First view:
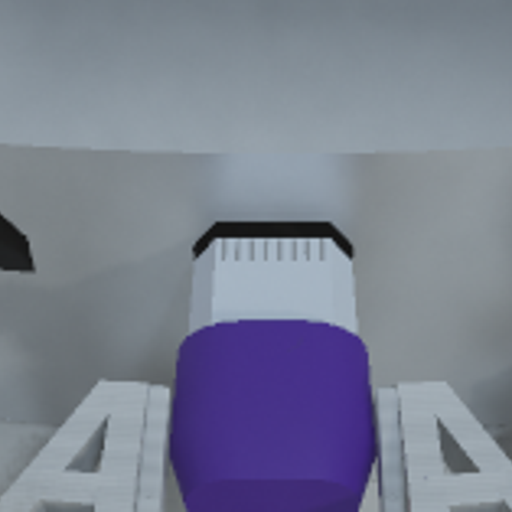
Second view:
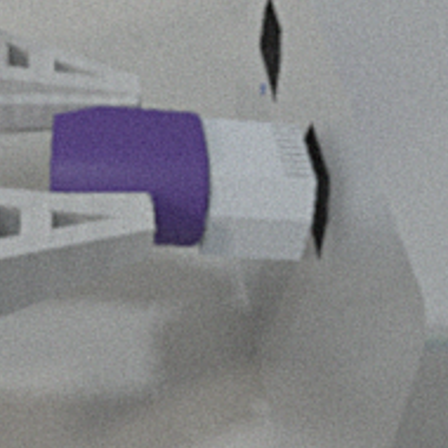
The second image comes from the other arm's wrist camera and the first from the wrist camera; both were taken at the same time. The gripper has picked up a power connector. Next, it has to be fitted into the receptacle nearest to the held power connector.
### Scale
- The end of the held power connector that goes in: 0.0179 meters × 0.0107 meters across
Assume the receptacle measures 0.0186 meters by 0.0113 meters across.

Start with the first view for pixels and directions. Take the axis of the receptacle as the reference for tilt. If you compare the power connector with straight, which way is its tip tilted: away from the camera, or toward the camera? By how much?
Away from the camera, 4 degrees
